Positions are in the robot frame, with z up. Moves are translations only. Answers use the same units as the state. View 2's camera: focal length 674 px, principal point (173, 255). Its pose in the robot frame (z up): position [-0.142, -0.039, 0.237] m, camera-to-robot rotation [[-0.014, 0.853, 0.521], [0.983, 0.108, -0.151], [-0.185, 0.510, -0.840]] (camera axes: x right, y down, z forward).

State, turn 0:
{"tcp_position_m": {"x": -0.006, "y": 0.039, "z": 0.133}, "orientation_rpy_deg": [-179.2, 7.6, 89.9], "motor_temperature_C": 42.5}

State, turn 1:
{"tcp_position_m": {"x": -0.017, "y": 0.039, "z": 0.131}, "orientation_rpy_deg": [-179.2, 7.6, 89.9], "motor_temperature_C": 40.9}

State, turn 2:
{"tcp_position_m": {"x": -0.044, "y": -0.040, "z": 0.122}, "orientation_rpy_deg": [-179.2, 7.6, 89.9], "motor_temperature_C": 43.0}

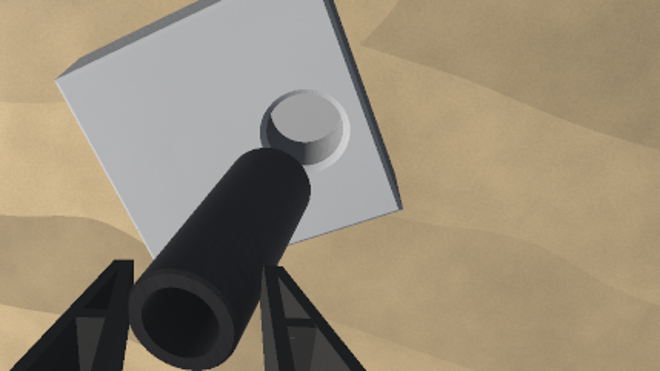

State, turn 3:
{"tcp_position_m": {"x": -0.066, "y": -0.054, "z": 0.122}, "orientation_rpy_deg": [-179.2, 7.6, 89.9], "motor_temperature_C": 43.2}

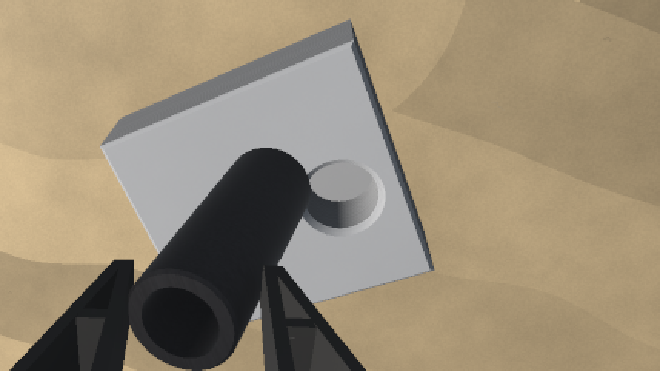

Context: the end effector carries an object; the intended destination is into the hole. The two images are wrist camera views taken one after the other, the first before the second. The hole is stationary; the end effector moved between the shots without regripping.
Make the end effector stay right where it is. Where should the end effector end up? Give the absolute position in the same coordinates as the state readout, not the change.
{"x": -0.066, "y": -0.054, "z": 0.122}
